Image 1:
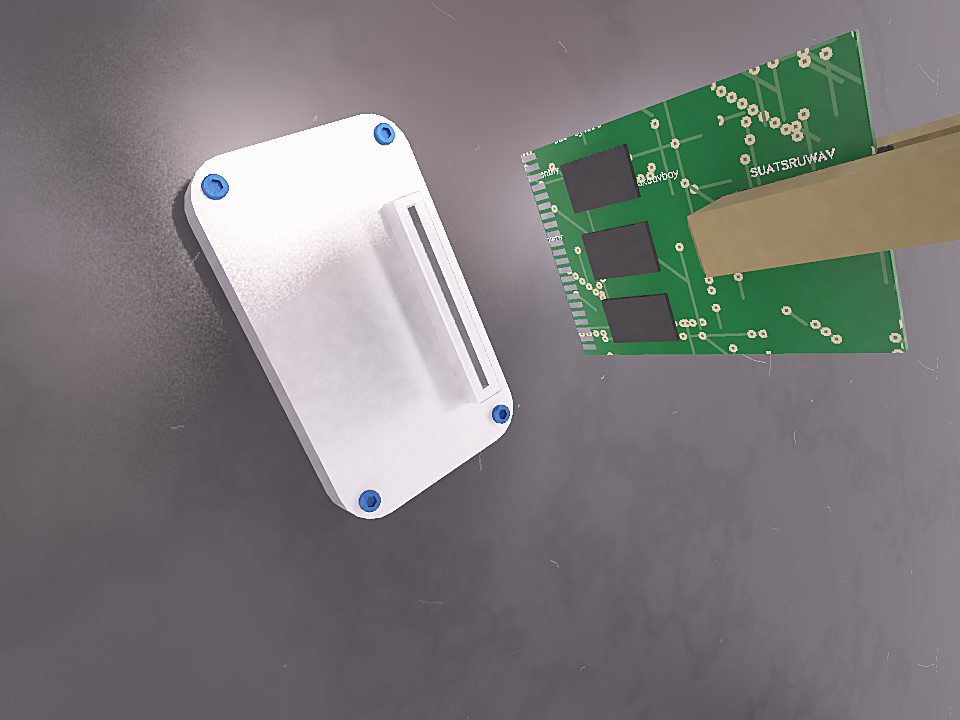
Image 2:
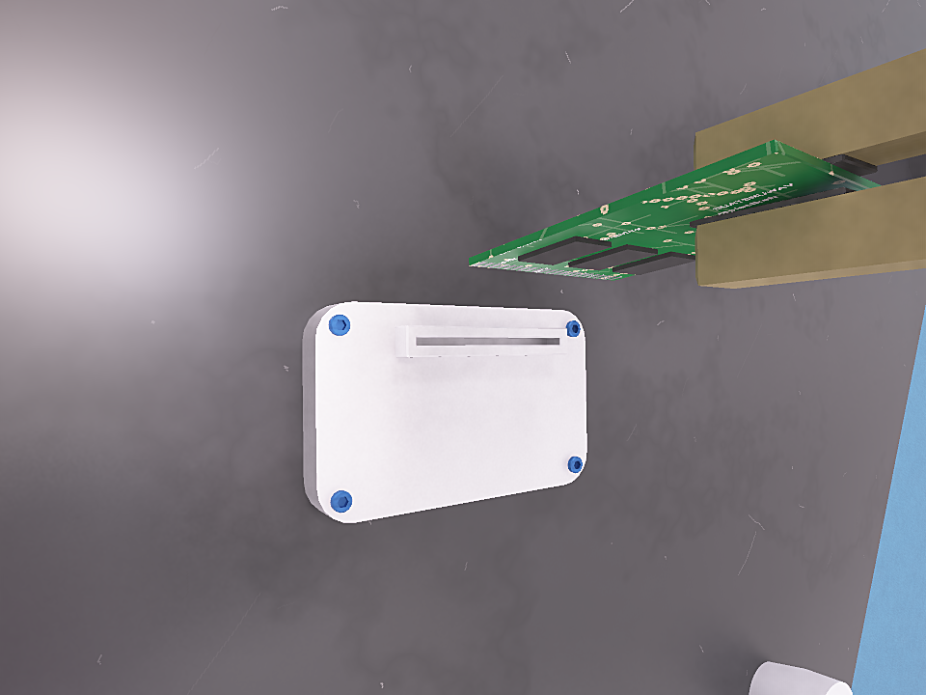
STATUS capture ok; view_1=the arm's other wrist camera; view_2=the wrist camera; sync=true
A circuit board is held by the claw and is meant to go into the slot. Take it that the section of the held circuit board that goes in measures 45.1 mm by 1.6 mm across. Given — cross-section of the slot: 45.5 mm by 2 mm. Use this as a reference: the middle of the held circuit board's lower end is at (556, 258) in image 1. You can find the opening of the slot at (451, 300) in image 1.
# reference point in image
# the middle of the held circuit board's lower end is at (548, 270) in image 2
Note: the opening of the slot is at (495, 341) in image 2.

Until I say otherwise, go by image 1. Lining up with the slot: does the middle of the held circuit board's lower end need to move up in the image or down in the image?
down

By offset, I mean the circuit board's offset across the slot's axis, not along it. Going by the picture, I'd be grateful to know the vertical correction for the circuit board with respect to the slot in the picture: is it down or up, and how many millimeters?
Down, 4 mm

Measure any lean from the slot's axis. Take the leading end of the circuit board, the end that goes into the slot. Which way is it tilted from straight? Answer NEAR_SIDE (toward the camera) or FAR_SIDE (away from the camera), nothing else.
NEAR_SIDE

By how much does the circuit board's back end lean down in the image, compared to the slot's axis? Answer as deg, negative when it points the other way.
+2

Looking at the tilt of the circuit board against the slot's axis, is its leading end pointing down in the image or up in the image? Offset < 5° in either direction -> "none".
none

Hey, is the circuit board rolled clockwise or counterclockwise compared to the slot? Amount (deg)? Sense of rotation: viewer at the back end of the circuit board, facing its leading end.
0°

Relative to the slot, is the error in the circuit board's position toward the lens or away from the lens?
Away from the lens

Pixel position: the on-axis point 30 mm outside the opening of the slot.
(531, 285)

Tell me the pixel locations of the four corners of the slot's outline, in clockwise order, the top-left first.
(408, 207), (415, 204), (490, 385), (484, 389)

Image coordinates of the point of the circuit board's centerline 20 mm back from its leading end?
(633, 245)

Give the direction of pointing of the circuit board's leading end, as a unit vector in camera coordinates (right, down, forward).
[-0.64, 0.00, 0.77]

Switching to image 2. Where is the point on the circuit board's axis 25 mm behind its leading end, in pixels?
(640, 242)

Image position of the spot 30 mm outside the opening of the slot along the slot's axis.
(578, 337)

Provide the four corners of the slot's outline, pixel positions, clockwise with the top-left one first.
(417, 337), (561, 337), (561, 344), (417, 345)

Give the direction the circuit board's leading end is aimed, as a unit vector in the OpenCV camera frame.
[-0.59, 0.11, 0.80]

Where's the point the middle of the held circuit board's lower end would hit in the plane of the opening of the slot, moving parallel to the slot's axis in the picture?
(491, 281)

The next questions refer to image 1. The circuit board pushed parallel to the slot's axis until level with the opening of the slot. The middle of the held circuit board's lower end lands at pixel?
(498, 271)

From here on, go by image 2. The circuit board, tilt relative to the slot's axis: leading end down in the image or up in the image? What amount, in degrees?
5° down

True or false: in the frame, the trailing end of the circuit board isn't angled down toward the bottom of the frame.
True
